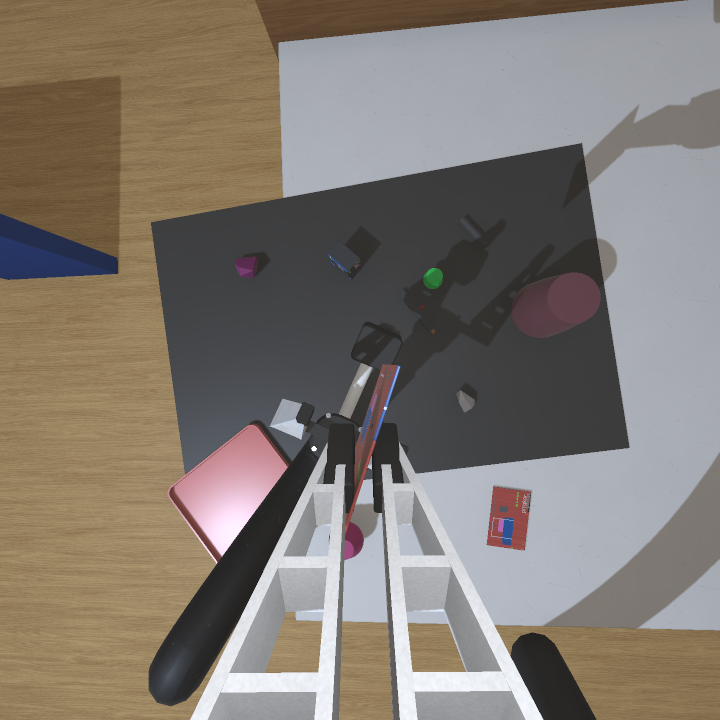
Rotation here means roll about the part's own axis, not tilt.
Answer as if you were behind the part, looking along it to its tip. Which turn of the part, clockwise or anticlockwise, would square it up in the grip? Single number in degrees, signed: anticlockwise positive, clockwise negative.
19
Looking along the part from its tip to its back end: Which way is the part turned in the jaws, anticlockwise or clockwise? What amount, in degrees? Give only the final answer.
anticlockwise, 19°
